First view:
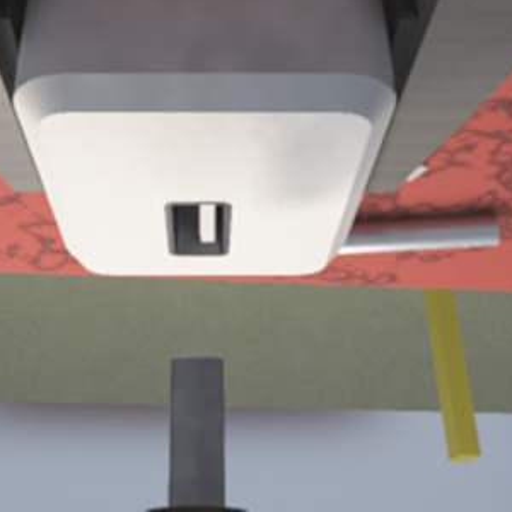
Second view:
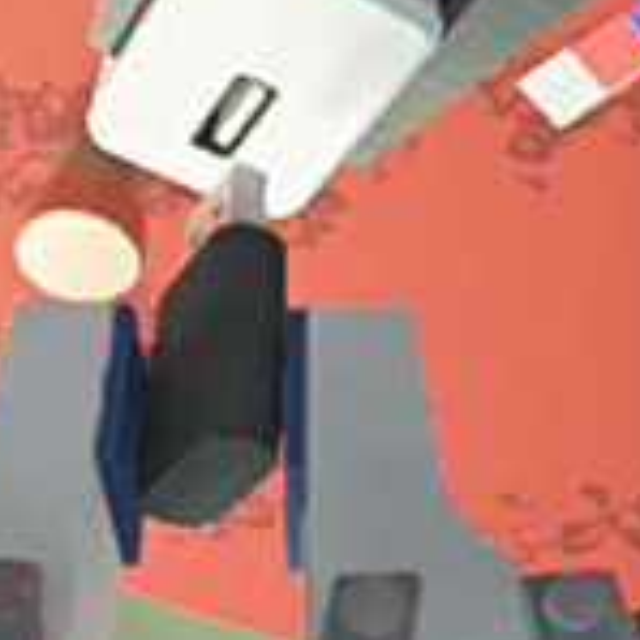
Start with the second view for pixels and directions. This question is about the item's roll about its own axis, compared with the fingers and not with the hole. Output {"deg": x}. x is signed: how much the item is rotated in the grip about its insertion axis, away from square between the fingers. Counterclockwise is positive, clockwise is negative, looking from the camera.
{"deg": -31}
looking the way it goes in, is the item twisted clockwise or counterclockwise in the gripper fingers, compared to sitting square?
clockwise
